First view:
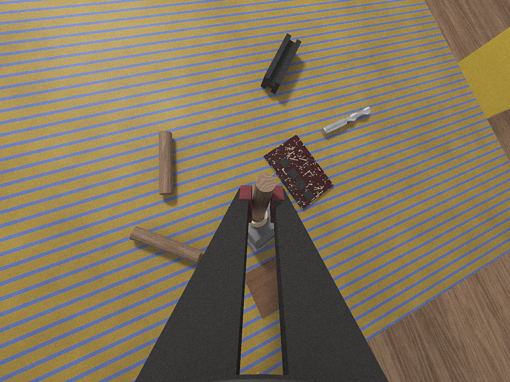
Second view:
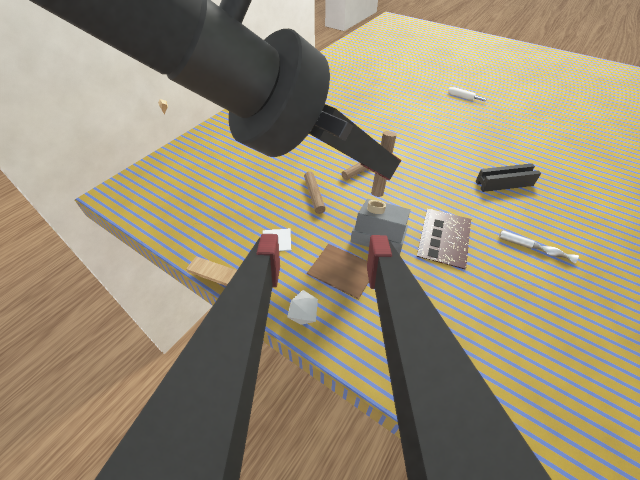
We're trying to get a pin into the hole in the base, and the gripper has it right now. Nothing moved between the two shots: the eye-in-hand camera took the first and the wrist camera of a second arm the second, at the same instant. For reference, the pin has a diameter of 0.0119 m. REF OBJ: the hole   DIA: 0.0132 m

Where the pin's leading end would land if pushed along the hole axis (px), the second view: (374, 204)
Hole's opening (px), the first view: (257, 214)
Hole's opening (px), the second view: (377, 203)
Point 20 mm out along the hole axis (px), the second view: (381, 184)
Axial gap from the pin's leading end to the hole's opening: 11.3 mm
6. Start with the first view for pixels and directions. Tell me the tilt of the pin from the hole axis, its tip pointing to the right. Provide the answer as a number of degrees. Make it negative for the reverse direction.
-4
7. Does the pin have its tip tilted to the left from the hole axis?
Yes
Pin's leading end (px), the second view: (377, 193)
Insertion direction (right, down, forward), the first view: [-0.01, 0.48, 0.88]
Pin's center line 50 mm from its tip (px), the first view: (264, 188)
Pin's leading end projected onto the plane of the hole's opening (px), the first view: (257, 218)
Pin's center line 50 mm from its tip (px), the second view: (387, 143)
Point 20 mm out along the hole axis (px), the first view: (257, 204)
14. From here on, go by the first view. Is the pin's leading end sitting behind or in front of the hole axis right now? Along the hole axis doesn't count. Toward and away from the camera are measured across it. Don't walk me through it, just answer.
In front
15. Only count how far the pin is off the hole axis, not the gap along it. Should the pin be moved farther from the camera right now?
Yes
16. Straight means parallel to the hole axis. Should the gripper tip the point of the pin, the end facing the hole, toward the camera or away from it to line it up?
Toward the camera
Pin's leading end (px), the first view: (257, 213)
